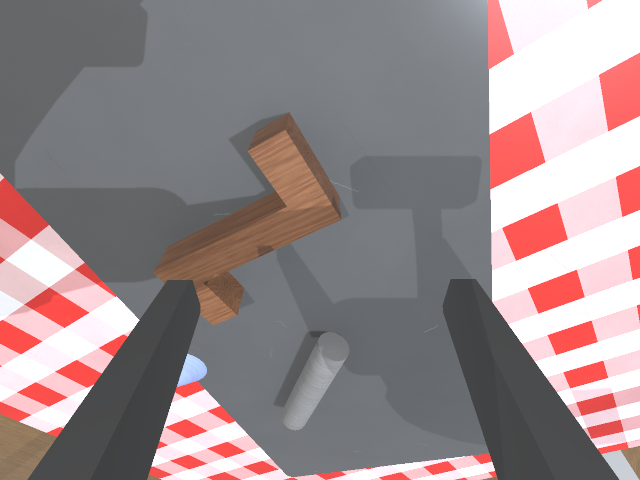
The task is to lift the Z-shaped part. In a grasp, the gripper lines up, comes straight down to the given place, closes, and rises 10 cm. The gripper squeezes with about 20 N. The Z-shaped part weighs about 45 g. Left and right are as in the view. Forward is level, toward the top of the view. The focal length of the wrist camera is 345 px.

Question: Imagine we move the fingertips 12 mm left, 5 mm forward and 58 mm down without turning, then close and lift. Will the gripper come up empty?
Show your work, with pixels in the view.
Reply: Open fingertips: (204, 193) and (385, 192)
Their height above the table: 26 mm
Way in: clear.
Between the pads: nothing. They close 2 mm short of it.
Answer: Yes

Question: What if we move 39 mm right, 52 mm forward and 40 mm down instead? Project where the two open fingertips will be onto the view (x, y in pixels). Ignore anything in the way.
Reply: (316, 94) and (564, 92)

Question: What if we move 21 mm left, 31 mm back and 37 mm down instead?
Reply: (187, 282) and (363, 282)
